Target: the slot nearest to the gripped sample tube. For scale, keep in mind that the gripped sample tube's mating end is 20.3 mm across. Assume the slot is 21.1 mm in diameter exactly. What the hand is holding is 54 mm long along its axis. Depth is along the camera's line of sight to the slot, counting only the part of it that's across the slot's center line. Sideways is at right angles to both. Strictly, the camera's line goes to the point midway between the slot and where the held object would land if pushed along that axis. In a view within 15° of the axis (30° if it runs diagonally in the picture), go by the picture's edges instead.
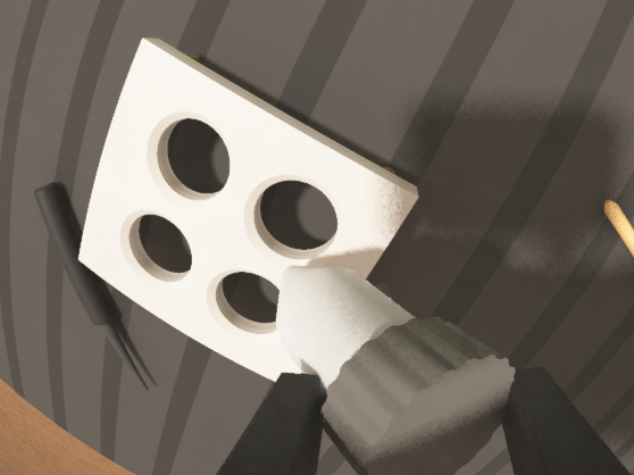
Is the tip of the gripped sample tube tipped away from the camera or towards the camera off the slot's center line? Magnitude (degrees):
away, 18.9°
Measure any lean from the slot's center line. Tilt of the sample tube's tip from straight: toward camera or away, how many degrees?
Away, 18.9°
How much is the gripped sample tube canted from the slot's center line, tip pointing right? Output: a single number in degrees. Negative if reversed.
-28.3
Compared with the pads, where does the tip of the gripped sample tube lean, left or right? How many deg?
left, 33.5°
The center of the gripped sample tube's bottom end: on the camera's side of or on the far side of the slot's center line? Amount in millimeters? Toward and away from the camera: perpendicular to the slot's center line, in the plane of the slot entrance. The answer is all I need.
far side, 7.6 mm
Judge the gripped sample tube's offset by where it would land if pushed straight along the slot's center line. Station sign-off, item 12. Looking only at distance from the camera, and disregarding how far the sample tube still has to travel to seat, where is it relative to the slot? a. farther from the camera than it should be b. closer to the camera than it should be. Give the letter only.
a
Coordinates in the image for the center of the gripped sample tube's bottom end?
[292, 275]
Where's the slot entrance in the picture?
[293, 224]
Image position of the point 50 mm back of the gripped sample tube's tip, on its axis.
[430, 417]
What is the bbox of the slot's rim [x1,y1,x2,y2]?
[251, 183, 336, 263]
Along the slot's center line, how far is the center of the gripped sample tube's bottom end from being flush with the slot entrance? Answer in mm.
8.6 mm
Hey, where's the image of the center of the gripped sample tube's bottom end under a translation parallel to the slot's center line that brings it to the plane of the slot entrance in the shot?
[299, 258]
